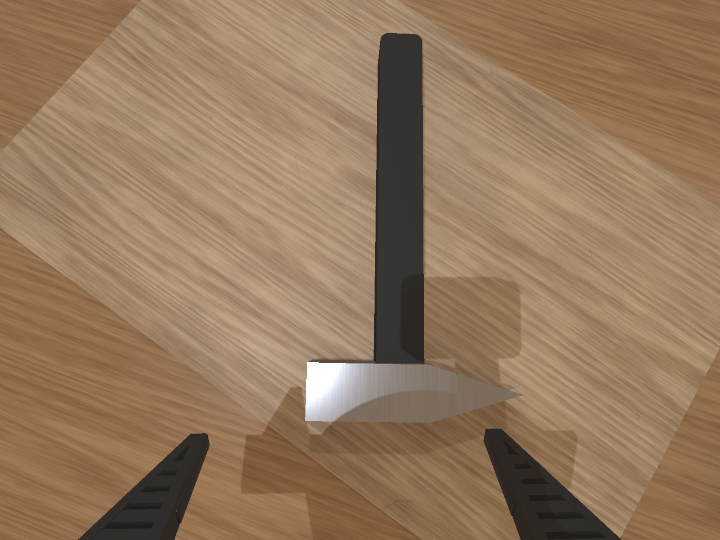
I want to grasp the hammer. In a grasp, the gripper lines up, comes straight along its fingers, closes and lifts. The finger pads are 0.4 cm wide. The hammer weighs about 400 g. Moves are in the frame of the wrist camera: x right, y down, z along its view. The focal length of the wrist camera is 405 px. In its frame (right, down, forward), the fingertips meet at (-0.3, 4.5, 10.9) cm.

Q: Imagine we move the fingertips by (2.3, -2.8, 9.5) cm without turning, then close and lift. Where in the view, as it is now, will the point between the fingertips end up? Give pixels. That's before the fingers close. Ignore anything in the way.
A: (399, 303)

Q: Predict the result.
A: It's held firmly, and lifts cleanly.
